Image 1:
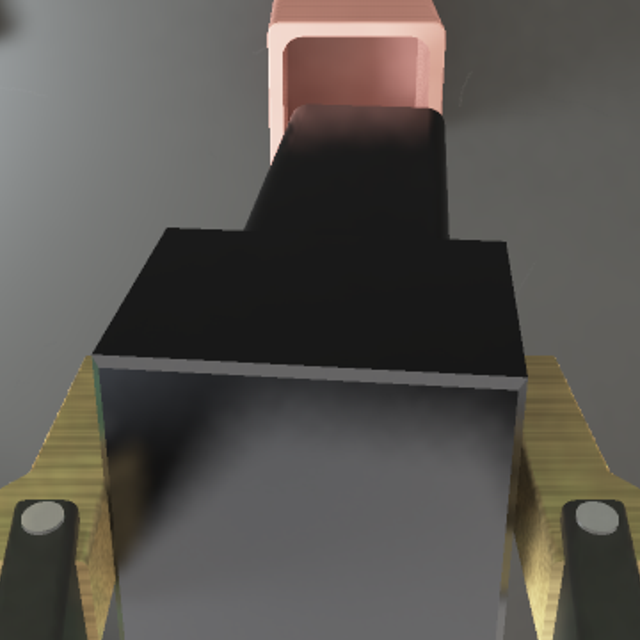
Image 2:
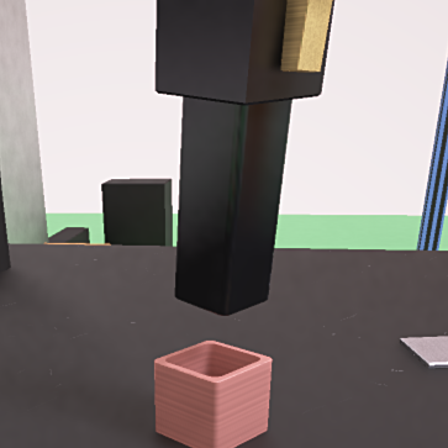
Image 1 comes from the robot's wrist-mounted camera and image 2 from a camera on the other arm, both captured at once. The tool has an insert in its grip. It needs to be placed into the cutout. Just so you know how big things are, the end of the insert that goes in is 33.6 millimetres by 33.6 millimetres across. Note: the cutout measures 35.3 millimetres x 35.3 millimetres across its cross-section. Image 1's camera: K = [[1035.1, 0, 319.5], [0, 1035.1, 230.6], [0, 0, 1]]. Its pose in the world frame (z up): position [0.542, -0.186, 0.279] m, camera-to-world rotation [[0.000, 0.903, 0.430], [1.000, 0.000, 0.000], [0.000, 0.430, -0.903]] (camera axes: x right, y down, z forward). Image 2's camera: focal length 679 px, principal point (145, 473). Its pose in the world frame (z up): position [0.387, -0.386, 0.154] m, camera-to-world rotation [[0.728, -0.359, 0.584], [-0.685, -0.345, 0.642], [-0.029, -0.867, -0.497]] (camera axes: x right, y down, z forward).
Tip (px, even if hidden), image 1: (366, 177)
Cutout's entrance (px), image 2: (212, 359)
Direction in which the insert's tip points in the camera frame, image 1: [0.10, -0.40, 0.91]
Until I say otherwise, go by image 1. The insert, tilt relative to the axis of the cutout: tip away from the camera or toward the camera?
Away
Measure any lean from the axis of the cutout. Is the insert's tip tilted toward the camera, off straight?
No.
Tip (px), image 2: (221, 298)
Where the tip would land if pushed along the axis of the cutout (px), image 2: (219, 354)
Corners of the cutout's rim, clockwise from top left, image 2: (161, 360), (210, 342), (264, 358), (215, 378)
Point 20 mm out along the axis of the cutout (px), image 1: (358, 136)
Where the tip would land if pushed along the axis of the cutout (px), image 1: (361, 134)
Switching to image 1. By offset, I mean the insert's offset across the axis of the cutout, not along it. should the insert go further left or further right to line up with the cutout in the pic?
further left
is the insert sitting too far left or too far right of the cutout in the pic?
too far right
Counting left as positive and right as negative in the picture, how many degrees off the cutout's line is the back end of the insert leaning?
5.4°
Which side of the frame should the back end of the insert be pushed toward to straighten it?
Right
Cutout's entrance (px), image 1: (355, 107)
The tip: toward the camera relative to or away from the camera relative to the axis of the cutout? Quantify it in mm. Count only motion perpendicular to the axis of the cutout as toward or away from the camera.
7.0 mm away
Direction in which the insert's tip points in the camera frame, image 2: [-0.01, 0.82, 0.58]
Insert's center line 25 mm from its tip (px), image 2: (225, 245)
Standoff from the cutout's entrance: 27.7 mm
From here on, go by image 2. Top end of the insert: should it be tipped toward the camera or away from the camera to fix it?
away
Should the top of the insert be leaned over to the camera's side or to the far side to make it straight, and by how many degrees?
To the far side, 5.2 degrees.
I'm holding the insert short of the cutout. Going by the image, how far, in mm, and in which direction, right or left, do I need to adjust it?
3.3 mm, left
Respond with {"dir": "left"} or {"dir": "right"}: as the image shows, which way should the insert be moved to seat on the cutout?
{"dir": "left"}
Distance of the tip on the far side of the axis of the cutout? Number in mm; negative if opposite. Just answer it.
6.2
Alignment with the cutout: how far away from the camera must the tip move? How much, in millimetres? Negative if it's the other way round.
-6.2
